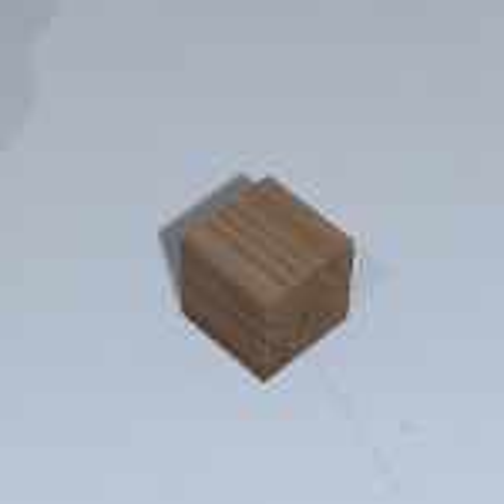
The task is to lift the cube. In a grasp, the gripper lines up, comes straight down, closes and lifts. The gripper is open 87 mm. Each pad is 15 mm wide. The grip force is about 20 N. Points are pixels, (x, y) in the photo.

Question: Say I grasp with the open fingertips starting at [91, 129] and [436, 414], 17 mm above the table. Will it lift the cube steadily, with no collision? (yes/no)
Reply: yes
